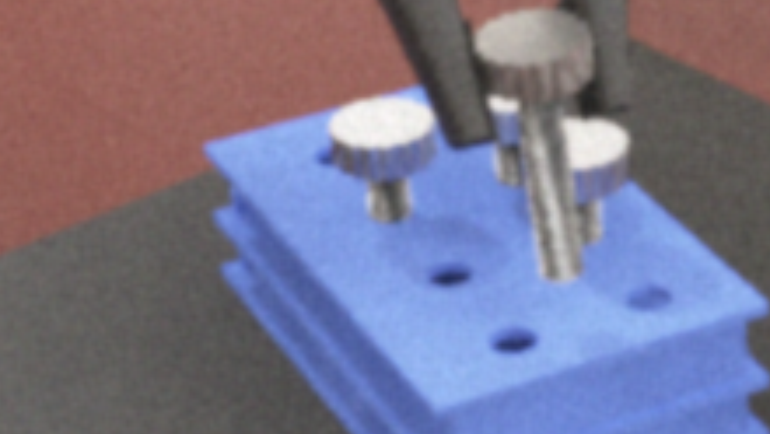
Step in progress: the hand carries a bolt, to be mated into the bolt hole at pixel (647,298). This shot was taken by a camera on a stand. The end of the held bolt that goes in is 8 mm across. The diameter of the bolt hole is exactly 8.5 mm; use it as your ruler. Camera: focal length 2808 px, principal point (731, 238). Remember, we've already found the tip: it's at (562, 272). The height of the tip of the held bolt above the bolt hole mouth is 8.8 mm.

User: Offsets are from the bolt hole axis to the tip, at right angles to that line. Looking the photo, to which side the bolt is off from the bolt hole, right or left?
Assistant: Left
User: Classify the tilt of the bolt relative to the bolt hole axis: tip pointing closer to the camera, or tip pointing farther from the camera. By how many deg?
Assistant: farther, 2.3°
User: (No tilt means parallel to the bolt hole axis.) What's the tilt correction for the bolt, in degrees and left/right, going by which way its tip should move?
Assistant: 3.2° left
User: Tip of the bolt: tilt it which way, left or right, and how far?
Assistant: 3.2° to the left
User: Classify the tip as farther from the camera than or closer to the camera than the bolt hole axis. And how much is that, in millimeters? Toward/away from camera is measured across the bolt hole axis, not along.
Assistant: closer, 4.3 mm
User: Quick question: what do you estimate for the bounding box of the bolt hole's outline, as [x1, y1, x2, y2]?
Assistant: [623, 285, 672, 311]
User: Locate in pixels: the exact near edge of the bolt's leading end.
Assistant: (562, 284)
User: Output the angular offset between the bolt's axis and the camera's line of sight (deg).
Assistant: 57.2°
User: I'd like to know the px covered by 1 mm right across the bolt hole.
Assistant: 5.7
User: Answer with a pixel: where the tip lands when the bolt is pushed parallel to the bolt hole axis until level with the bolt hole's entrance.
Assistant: (565, 316)
